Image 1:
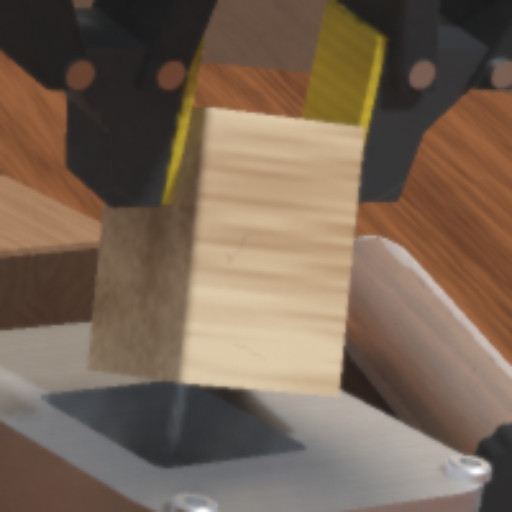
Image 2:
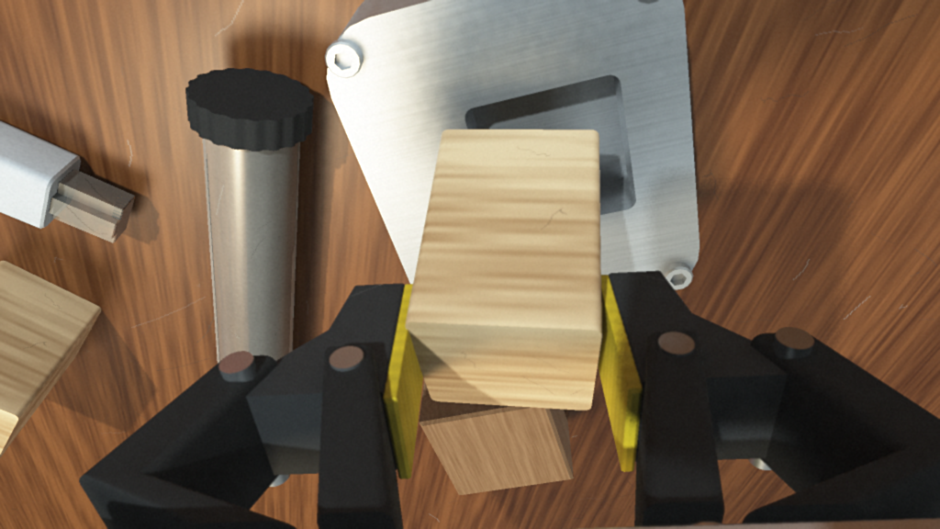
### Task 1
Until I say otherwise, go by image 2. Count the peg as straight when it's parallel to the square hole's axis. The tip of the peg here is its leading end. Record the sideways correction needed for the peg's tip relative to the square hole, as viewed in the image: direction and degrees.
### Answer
Left, 6°

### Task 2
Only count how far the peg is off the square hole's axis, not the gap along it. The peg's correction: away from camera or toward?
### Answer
Toward the camera.

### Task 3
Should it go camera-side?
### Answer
Yes.

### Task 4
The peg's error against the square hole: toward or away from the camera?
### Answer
Away

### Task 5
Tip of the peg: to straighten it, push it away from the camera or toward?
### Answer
Away

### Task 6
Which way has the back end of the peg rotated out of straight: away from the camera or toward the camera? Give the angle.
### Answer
Away from the camera, 17°

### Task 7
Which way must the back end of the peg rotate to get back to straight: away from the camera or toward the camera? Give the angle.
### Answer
Toward the camera, 17°

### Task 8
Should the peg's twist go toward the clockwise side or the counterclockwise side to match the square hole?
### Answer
counterclockwise

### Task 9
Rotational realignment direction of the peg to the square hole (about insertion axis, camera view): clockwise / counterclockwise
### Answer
counterclockwise

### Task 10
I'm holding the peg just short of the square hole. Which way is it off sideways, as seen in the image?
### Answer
Left.
